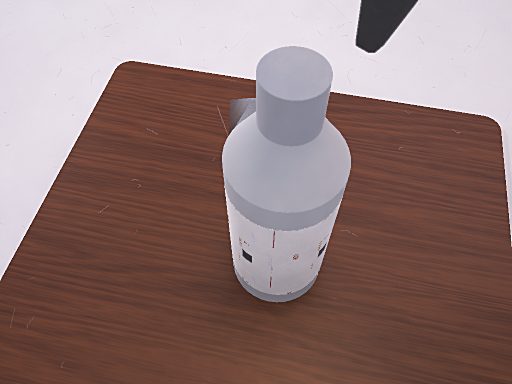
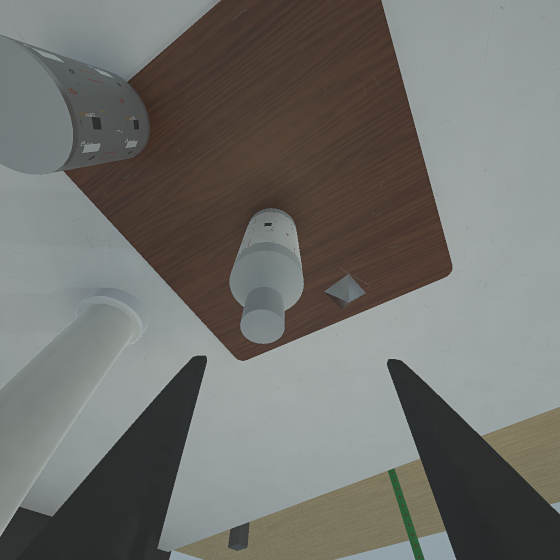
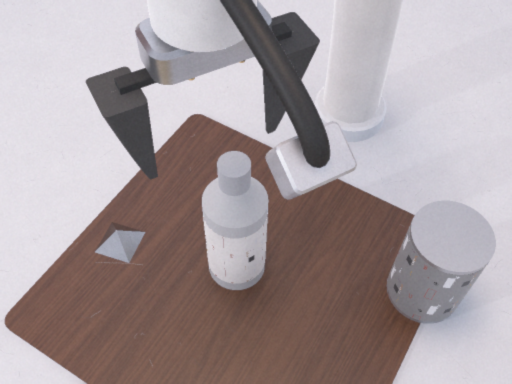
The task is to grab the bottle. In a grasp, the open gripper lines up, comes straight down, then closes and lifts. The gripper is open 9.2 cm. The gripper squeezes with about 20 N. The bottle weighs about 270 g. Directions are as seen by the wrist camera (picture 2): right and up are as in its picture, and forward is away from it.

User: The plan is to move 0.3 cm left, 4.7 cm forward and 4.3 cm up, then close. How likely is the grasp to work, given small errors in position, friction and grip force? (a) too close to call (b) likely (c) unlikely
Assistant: c

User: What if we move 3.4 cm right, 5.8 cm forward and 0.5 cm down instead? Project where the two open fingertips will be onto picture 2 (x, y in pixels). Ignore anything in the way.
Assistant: [276, 341] and [401, 344]

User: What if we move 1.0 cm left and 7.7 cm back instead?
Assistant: [56, 467] and [488, 475]

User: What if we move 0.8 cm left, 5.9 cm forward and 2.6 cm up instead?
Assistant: [219, 299] and [343, 301]

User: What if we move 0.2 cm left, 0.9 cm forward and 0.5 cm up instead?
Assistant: [208, 344] and [377, 347]

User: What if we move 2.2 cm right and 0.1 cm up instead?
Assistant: [249, 356] and [430, 360]

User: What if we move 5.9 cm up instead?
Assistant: [206, 242] and [387, 246]

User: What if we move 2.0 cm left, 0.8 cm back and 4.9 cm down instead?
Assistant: [159, 465] and [351, 468]

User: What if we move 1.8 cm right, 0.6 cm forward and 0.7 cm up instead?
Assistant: [243, 342] and [416, 345]
